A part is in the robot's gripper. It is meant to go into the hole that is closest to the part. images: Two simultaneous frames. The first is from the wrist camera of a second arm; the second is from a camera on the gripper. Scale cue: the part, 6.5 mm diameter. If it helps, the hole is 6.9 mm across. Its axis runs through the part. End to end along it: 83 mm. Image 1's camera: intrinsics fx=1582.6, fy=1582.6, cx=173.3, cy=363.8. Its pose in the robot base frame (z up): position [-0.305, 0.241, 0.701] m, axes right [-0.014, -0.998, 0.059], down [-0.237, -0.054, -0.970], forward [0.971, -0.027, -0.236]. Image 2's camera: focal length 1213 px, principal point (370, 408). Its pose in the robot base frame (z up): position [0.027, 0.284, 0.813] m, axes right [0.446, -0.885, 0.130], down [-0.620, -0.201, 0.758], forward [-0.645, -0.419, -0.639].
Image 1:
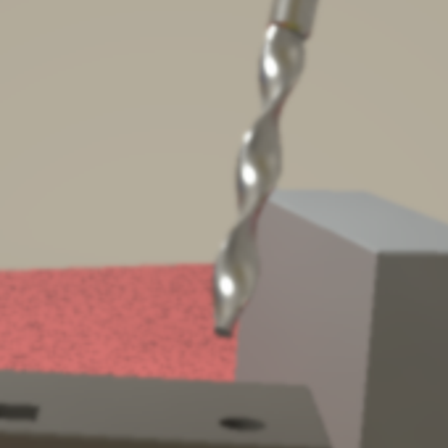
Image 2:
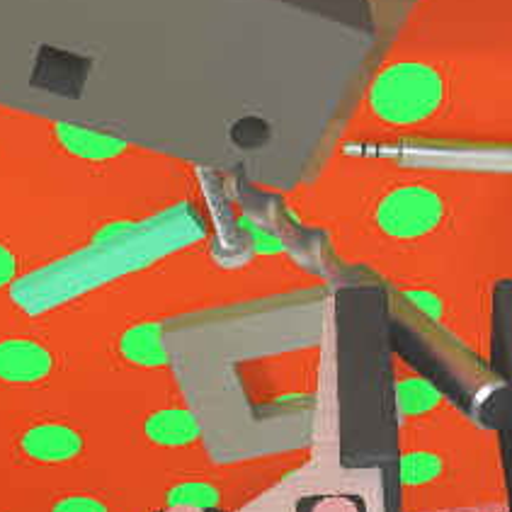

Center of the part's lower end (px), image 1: (222, 333)
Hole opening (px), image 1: (242, 424)
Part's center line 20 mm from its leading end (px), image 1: (252, 199)
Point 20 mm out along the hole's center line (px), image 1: (252, 286)
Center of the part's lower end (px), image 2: (233, 179)
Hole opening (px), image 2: (250, 133)
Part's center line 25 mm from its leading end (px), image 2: (294, 232)
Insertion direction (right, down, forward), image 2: [-0.13, -0.76, 0.64]
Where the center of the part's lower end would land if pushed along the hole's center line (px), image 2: (229, 130)
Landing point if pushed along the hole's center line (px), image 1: (216, 424)

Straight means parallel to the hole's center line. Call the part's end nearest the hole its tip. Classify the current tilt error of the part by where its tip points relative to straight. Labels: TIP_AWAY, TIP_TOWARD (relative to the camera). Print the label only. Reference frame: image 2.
TIP_AWAY

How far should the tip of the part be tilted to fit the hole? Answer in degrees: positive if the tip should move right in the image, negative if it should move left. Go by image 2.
+20°

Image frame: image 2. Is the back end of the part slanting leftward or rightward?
It slants rightward.

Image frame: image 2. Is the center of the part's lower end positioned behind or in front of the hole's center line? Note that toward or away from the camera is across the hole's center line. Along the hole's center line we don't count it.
In front

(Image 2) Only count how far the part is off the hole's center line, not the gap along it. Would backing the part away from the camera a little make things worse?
No

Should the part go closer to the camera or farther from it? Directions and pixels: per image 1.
Farther

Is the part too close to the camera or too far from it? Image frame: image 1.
Too close
